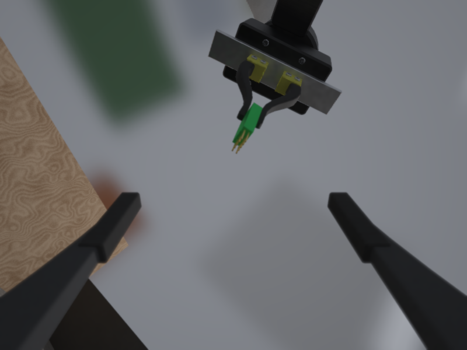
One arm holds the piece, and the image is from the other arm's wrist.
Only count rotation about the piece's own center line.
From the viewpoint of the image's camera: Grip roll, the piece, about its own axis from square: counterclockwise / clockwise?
clockwise
